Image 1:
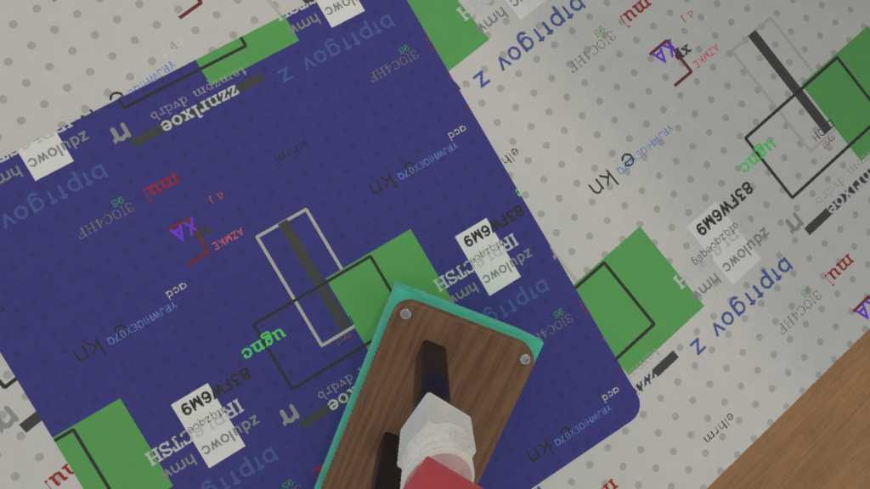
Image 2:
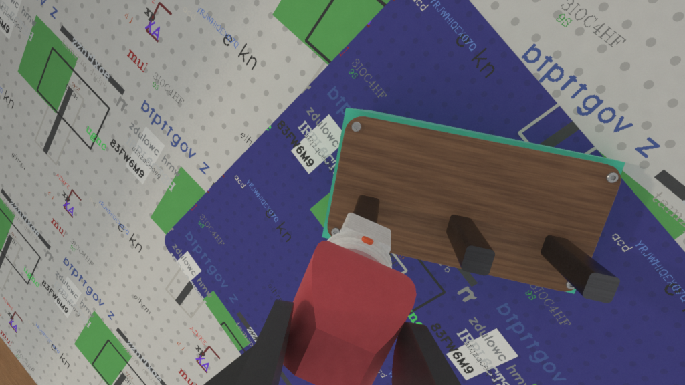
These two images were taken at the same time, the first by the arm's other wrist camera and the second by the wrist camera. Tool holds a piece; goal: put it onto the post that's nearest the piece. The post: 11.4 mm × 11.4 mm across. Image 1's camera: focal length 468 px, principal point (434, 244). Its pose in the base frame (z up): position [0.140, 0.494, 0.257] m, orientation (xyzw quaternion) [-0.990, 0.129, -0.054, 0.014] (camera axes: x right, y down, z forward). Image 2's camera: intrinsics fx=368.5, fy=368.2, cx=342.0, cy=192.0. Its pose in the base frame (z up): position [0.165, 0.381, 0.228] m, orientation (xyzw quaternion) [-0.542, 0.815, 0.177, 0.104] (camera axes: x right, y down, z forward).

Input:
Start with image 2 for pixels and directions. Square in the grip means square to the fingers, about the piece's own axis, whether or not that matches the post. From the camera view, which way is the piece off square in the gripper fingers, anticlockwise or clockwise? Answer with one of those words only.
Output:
clockwise
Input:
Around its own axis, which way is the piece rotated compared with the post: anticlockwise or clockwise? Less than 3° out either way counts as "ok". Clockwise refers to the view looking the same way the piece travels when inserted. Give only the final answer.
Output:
Clockwise
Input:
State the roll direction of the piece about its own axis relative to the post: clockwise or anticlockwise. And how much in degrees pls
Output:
12° clockwise
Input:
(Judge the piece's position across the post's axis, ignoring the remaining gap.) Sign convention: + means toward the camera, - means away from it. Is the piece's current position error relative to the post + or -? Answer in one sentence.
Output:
The error is +.
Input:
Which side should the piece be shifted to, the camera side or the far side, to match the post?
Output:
The far side, 2 mm.
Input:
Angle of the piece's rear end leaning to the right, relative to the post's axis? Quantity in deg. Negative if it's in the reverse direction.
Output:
0
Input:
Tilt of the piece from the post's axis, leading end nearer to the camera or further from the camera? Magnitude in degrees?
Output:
0°
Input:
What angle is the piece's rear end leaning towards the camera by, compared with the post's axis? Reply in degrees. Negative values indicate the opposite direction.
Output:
0
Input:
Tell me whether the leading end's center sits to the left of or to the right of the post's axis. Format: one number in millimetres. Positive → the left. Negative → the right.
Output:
-1
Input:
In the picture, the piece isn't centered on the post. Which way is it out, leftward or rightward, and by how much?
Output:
Rightward, 1 mm
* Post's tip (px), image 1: (431, 404)
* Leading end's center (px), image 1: (435, 424)
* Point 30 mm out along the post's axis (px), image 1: (431, 458)
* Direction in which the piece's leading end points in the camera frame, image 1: [-0.01, -0.19, 0.98]
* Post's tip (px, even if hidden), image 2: (361, 234)
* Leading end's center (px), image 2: (361, 240)
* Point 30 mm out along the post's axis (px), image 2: (353, 265)
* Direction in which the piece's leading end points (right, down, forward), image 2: [0.13, -0.23, 0.96]
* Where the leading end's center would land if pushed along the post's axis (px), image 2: (363, 231)
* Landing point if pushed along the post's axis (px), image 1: (435, 407)
